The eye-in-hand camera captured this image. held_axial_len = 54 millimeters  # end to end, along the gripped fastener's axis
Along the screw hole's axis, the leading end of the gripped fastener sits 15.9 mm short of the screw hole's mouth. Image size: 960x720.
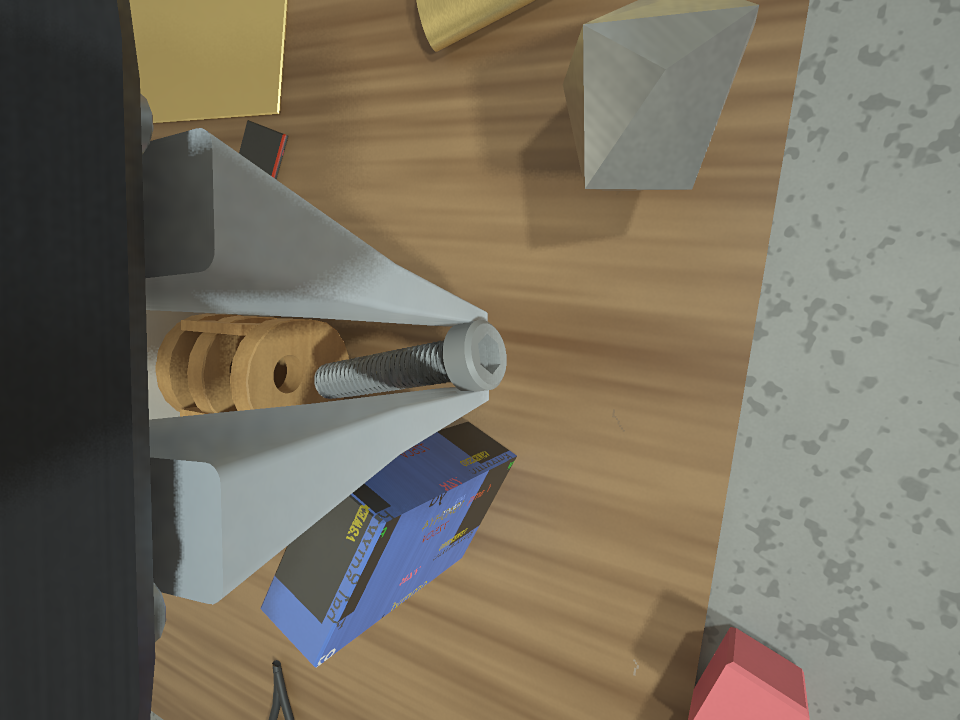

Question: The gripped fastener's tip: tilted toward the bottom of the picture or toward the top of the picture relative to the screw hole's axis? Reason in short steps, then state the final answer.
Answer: Tip at [328, 381]
50 mm back along its center line: [475, 356]
If it were straight, that would be at [492, 403]
The difference has a component of 43.2 px toward the top of the picture
At about 4.42 px/mm, that's 43.2 / 4.42 = 9.8 mm
Its back end leans asin(9.8 / 50) = 11° that way, so its tip points toward the bottom of the picture
Answer: Down
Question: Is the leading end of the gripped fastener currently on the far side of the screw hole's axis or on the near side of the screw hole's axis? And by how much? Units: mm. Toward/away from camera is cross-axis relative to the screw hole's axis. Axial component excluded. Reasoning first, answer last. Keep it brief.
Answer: Tip at [328, 381], screw hole at [288, 374]
Gap along the axis ≈ 15.9 mm
Pushed straight in, it lands at [286, 376]
Its miss has a component of 2.4 px to the near side
Scale that way ≈ 2.67 px/mm
Offset = 2.4 / 2.67 = 0.9 mm
Answer: Near side, 0.9 mm
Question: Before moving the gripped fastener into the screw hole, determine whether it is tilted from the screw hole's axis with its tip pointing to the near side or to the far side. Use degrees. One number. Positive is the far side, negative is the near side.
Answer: 9
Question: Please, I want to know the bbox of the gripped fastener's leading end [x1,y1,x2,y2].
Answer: [313, 364, 341, 399]
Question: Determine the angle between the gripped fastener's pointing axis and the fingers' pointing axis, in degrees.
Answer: 80 deg
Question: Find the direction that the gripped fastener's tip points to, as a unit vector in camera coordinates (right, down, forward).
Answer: [-0.81, 0.13, 0.57]
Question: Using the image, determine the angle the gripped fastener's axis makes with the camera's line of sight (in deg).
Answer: 40 deg
